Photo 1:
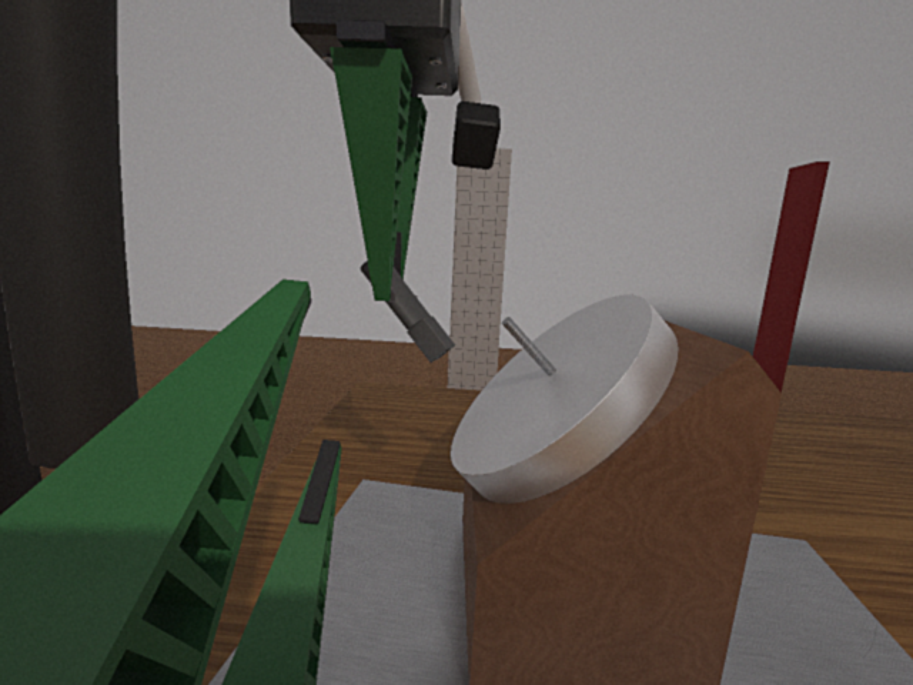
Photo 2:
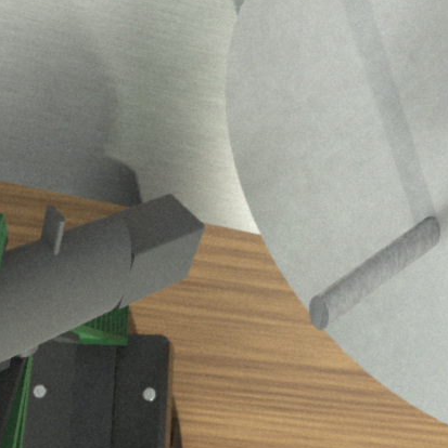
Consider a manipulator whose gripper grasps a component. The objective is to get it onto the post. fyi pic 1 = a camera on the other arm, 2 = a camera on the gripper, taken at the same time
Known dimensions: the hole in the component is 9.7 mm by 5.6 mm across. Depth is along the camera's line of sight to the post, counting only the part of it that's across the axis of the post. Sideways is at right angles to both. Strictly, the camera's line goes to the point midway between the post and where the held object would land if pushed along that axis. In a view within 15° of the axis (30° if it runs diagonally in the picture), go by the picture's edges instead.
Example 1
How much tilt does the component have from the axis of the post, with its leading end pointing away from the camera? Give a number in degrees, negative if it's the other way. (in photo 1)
-13

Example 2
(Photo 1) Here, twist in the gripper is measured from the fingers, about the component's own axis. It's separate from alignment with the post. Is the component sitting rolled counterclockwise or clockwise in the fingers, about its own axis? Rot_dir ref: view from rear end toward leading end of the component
clockwise

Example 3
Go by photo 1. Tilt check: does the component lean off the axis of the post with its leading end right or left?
left

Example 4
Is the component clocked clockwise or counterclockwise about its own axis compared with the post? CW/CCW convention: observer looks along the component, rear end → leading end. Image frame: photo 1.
clockwise
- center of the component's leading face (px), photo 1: (443, 354)
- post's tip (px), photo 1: (505, 320)
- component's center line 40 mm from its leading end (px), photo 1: (393, 289)
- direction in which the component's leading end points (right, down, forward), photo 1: [0.61, 0.79, -0.06]
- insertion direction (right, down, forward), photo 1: [0.67, 0.72, 0.17]
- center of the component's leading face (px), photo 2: (178, 235)
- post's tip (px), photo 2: (318, 313)
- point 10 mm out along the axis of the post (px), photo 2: (281, 340)
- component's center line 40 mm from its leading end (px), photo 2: (10, 305)
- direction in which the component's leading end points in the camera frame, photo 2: [0.67, -0.29, 0.68]
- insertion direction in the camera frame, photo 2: [0.74, -0.44, 0.50]
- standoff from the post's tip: 7.7 mm
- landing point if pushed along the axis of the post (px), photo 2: (207, 219)
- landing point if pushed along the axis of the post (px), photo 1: (454, 365)
